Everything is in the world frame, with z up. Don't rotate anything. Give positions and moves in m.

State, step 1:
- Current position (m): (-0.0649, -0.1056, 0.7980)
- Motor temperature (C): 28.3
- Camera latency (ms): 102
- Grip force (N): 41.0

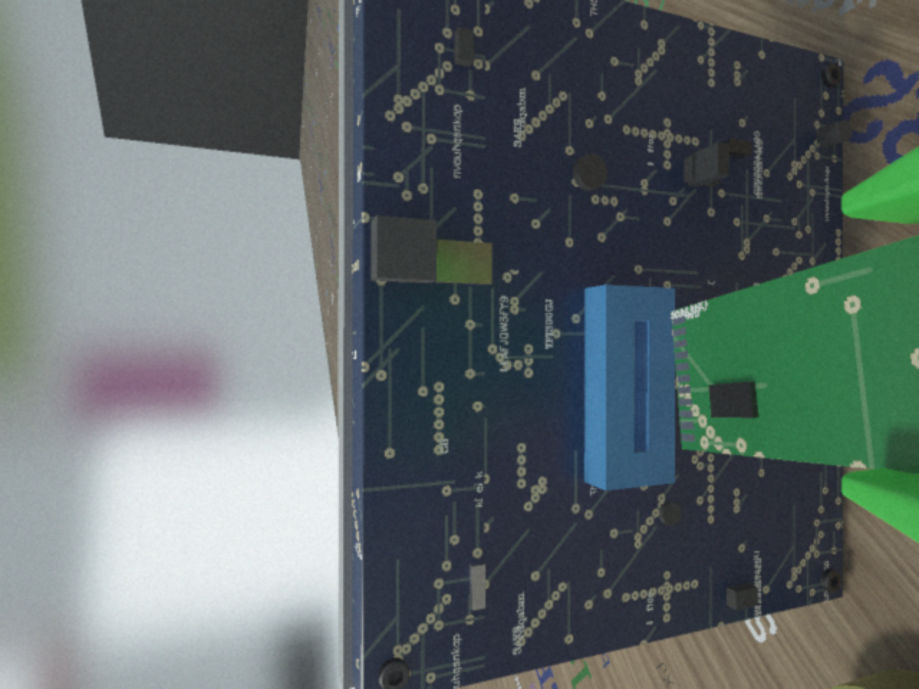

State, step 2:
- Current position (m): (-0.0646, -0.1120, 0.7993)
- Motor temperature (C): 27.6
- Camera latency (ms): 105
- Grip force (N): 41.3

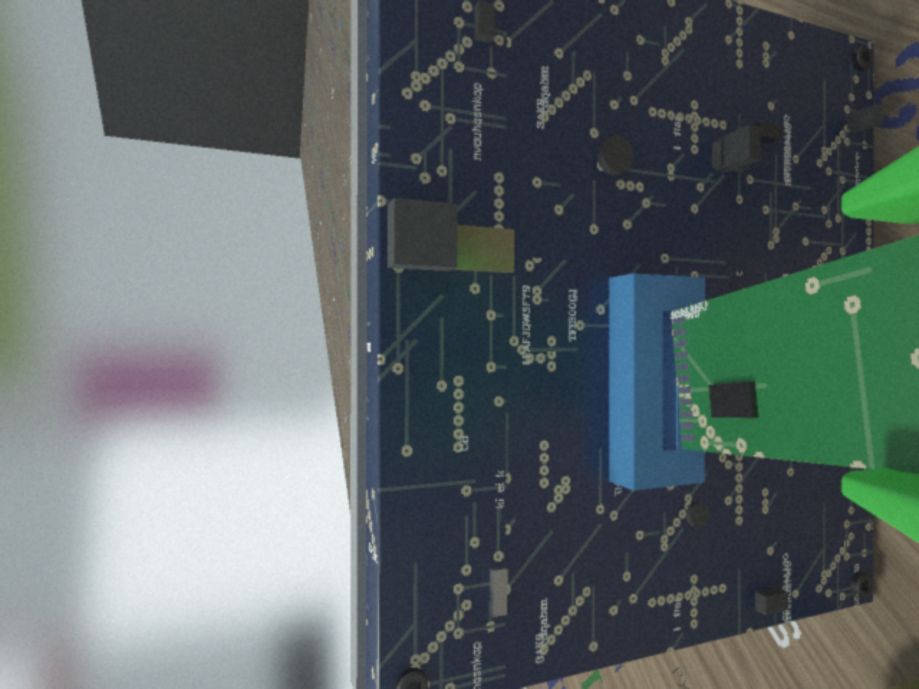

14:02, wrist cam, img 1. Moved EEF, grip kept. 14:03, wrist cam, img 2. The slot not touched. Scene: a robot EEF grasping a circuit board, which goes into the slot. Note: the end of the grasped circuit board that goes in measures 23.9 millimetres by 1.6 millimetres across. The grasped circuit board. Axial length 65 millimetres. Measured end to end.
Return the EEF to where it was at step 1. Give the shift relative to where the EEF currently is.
(-0.0003, 0.0064, -0.0013)
